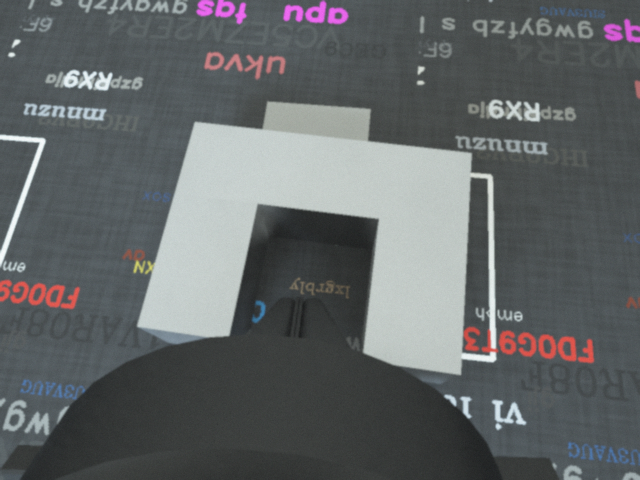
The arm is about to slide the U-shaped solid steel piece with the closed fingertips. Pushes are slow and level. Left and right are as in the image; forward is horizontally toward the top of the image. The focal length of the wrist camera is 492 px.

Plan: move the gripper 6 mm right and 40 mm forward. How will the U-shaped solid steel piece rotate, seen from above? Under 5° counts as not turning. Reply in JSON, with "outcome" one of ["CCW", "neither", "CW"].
{"outcome": "neither"}
